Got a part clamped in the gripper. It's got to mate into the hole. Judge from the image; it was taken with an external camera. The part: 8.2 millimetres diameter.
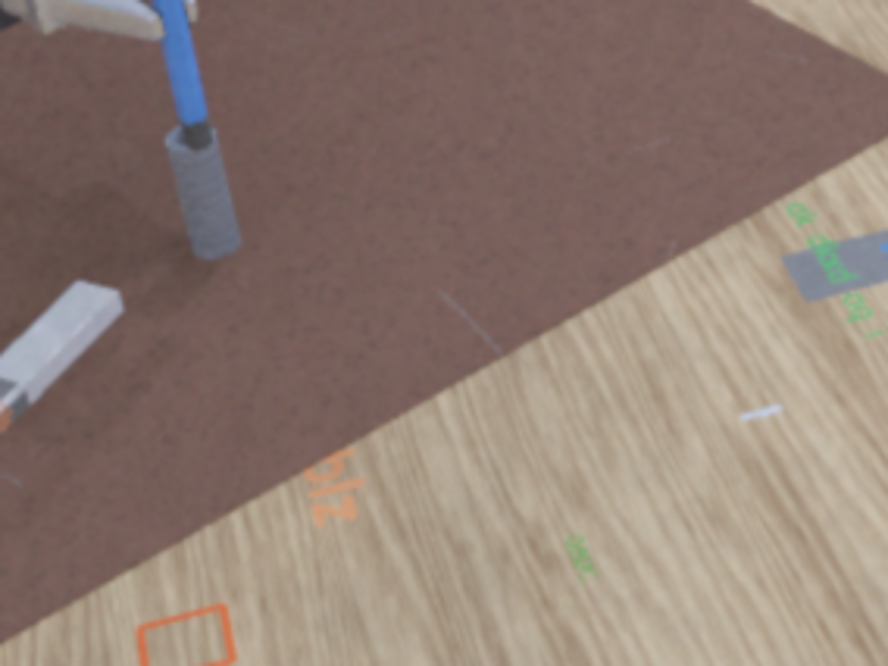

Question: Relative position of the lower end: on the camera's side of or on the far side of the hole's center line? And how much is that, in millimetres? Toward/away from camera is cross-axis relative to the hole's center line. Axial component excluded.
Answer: 15.6 mm to the camera's side

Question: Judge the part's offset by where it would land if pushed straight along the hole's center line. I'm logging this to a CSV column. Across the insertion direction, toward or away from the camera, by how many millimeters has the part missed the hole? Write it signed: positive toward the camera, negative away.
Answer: 15.6

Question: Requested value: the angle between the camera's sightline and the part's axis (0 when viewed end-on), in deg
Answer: 58

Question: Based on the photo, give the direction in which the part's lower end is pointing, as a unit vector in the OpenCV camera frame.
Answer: [0.10, 0.83, 0.55]

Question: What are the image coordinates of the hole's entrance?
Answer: [190, 135]

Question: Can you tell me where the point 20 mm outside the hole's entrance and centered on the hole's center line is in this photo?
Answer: [176, 80]

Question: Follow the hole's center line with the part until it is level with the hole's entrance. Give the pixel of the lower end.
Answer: [203, 161]

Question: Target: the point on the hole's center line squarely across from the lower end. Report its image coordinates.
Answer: [186, 119]

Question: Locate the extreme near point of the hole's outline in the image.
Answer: [192, 144]

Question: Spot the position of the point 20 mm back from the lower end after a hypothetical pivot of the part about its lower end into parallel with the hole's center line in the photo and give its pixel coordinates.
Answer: [186, 88]

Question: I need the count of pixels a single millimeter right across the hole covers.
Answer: 3.4

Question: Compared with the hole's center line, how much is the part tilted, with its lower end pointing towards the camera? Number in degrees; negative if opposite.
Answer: 0

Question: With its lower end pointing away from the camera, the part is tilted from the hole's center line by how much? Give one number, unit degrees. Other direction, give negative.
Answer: 0

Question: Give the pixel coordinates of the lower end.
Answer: [199, 145]

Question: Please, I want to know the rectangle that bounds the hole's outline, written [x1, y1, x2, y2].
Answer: [173, 126, 206, 145]
